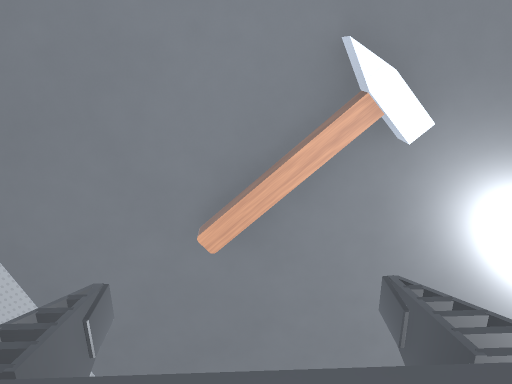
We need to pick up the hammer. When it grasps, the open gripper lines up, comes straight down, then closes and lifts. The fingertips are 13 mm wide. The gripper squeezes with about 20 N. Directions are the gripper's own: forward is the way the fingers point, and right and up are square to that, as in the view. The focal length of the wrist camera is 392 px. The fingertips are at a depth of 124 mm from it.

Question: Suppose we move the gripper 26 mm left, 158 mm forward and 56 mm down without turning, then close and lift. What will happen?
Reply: It slips out as the fingers close.

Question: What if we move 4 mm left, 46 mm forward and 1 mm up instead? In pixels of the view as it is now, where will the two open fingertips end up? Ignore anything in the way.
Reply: (135, 235) and (334, 230)

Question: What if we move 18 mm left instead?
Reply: (54, 302) and (324, 294)

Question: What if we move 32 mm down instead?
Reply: (124, 379) and (371, 371)
